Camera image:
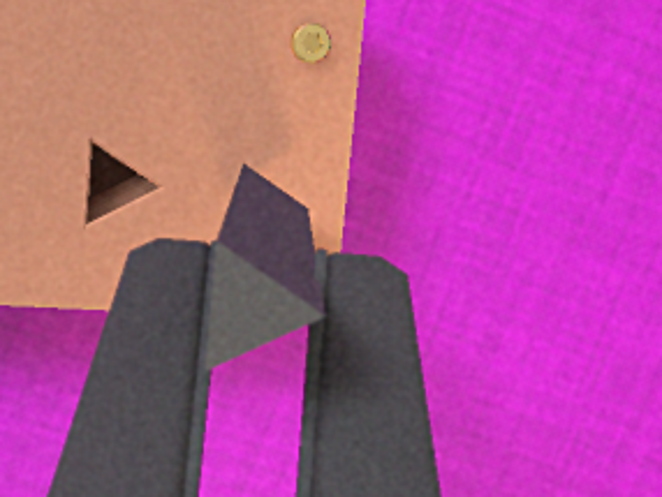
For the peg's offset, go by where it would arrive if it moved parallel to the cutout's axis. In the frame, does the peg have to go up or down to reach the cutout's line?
It has to go up in the frame.
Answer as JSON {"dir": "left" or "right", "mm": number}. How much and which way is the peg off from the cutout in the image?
{"dir": "right", "mm": 14}
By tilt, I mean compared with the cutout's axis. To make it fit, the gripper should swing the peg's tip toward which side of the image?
Left
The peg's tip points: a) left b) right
b
